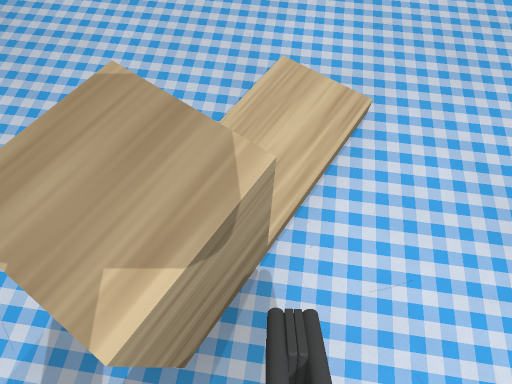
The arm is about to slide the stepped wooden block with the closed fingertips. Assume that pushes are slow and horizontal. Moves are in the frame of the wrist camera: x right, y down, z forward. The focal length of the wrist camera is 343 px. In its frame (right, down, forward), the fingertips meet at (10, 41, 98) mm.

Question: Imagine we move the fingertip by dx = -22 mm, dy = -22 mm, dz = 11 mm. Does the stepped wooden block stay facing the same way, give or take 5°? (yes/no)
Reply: yes

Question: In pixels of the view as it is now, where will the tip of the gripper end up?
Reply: (217, 250)
